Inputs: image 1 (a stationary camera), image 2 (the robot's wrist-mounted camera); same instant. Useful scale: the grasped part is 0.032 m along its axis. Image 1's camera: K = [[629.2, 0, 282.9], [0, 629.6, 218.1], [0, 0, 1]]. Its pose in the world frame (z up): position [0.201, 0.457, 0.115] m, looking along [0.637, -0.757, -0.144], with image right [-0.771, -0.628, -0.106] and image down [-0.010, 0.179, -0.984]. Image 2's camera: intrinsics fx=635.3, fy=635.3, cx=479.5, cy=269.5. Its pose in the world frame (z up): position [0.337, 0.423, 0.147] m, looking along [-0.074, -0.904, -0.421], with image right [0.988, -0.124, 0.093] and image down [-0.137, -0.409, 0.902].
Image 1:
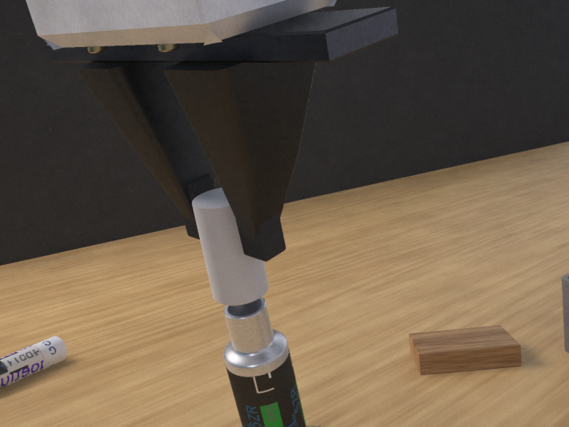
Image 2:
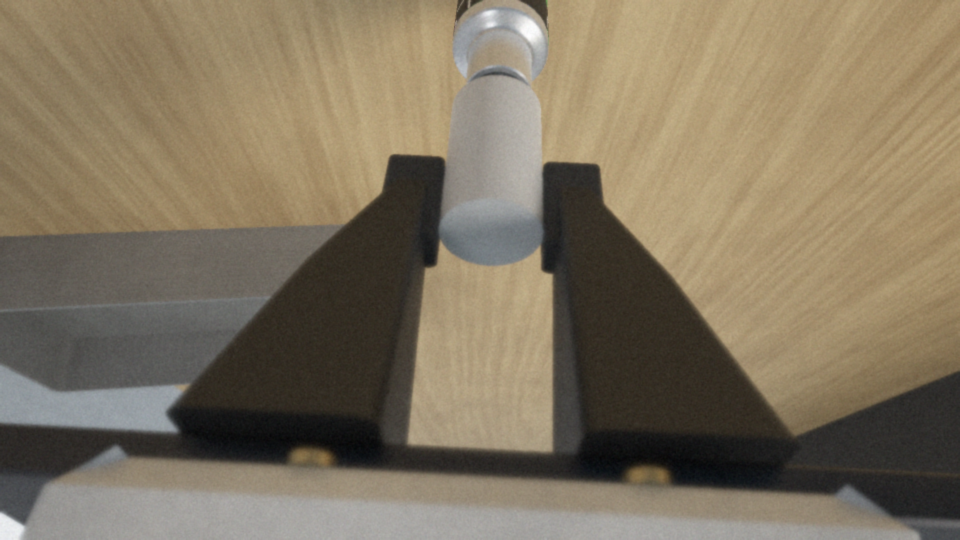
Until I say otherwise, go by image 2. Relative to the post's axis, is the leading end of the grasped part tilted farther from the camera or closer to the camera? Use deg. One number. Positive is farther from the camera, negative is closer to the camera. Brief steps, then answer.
Leading end at (496, 111)
30 mm back along its center line: (491, 227)
If it were straight, that would be at (490, 221)
The difference has a component of 5.6 px farther from the camera
At about 4.09 px/mm, that's 5.6 / 4.09 = 1.4 mm
Its rear end leans asin(1.4 / 30) = 3° that way, so its leading end points closer to the camera
Answer: -3

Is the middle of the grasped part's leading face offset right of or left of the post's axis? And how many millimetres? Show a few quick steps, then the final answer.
Leading end at (496, 111), post at (498, 95)
Gap along the axis ≈ 5.5 mm
Pushed straight on, it lands at (497, 94)
Its miss has a component of 0.8 px left
Scale that way ≈ 4.93 px/mm
Offset = 0.8 / 4.93 = 0.2 mm
Answer: 0.2 mm left

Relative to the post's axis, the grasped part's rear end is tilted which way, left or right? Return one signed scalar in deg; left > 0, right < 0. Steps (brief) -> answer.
Leading end at (496, 111)
30 mm back along its center line: (491, 227)
If it were straight, that would be at (490, 221)
The difference has a component of 0.6 px right
At about 5.94 px/mm, that's 0.6 / 5.94 = 0.1 mm
Its rear end leans asin(0.1 / 30) = 0° that way
Answer: 0

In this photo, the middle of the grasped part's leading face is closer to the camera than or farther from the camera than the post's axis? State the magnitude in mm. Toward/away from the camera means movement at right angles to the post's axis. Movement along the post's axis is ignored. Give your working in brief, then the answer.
Image 2: leading end at (496, 111), post at (498, 95)
Image 1: leading end at (241, 291), post at (244, 306)
Let g be the gap along the axis, d the offset away from image 2's camera, and s the offset to the right in image 2
s ≈ -0.2 mm
In image 2 it looks 3.1 mm out along the axis: 0.58 g + 0.82 d = 3.1
In image 1 it looks 4.7 mm out along the axis: 0.86 g + 0.29 d + 0.42 s = 4.7
Solving: g = 5.6 mm, d = -0.2 mm
Answer: 0.2 mm closer

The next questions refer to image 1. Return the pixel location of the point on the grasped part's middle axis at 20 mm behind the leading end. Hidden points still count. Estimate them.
(229, 233)

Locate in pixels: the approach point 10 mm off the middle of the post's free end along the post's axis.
(237, 278)

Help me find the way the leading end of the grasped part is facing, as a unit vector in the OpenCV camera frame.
[0.15, 0.91, 0.37]

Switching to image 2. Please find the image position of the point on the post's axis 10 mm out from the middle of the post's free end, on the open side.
(496, 126)

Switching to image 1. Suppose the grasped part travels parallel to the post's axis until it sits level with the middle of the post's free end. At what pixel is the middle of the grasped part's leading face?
(244, 306)
